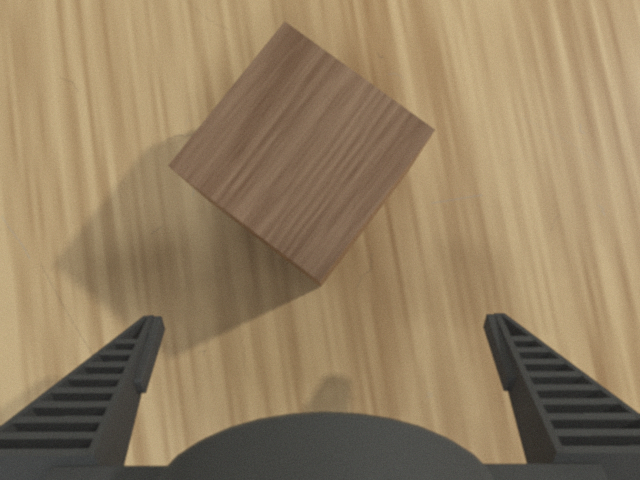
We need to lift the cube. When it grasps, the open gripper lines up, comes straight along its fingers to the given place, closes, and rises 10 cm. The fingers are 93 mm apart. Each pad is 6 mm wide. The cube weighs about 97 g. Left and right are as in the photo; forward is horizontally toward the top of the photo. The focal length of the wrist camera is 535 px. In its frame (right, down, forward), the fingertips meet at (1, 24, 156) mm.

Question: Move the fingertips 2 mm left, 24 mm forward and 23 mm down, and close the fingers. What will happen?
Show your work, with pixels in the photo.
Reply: Open fingertips: (181, 248) and (456, 246)
Their height above the table: 22 mm
Way in: clear.
The fingers overlap it by 21 mm from their tips.
They meet a corner or a slope.
That's too steep for friction to hold.
Answer: It slips out as the fingers close.

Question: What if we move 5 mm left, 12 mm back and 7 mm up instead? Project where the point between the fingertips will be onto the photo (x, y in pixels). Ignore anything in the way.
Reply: (306, 367)

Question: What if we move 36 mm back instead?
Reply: (323, 450)

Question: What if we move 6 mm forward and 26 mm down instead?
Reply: (323, 301)

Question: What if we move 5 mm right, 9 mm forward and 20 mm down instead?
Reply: (338, 289)
